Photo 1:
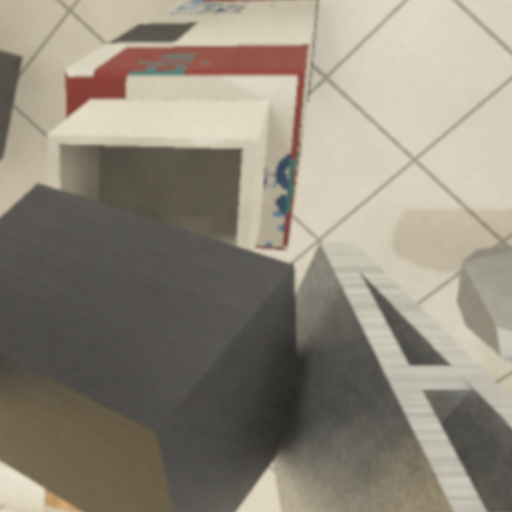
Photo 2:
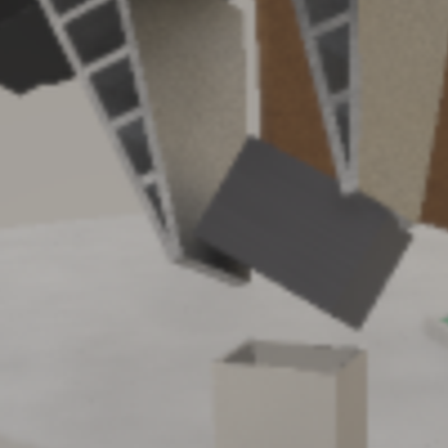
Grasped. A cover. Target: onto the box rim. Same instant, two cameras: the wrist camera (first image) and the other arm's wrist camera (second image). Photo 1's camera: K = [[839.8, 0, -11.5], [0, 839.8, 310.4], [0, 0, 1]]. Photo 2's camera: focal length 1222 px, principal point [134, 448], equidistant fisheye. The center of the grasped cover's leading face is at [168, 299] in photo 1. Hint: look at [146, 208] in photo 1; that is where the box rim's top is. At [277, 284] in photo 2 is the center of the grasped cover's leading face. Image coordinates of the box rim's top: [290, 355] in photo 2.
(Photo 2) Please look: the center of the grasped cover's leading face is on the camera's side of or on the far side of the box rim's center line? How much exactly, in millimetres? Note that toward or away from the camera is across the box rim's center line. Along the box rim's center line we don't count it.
Far side, 5.8 mm
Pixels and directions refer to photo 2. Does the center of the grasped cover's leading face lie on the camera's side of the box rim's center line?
No
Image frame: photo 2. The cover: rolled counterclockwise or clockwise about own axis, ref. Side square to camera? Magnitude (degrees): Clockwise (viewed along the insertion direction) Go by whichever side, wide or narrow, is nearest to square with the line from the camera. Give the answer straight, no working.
Clockwise, 19 degrees
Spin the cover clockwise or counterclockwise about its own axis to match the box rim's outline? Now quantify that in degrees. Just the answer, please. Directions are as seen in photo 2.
0 degrees
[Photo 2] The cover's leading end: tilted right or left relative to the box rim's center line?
Left
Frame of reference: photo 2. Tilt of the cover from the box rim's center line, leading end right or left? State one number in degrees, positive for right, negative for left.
-32
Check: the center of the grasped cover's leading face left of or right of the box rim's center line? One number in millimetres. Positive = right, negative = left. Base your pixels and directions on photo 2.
-1.5
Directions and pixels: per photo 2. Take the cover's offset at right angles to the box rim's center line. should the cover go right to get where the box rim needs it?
yes
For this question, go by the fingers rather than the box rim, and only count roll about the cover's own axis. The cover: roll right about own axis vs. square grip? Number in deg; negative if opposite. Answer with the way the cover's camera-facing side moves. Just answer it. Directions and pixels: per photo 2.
21
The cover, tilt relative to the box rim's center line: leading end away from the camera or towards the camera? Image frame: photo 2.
Towards
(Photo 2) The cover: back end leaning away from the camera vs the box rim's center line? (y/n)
Yes
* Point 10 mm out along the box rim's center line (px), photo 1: [123, 246]
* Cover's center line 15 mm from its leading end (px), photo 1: [56, 424]
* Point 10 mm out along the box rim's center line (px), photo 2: [288, 286]
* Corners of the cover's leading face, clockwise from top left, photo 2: [191, 235], [232, 258], [358, 332], [329, 315]
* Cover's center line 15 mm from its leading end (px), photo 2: [329, 195]
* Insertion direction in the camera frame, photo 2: [0.06, 0.94, 0.34]
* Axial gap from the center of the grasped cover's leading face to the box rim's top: 9.1 mm
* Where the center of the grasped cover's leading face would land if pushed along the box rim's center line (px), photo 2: [279, 345]
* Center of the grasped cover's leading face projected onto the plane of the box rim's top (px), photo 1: [184, 260]
